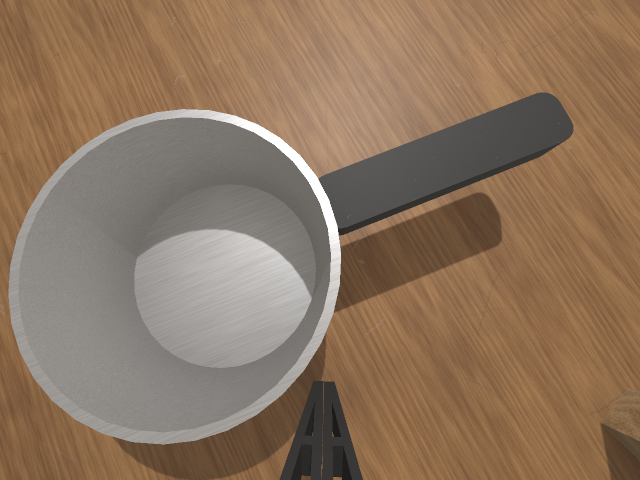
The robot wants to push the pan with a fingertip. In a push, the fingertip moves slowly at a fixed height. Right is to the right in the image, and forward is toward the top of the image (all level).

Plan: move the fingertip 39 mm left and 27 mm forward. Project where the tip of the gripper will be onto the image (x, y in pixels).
(230, 320)

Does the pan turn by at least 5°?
Yes.
